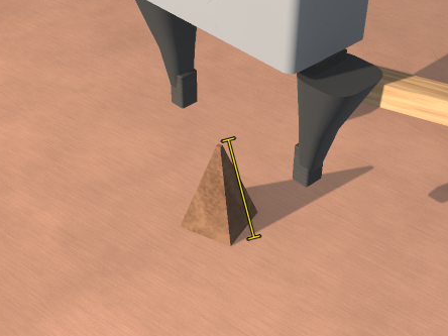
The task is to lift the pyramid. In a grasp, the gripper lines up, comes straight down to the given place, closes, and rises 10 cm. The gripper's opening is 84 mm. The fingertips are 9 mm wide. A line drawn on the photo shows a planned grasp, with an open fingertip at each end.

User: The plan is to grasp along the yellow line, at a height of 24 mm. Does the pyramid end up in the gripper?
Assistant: No.
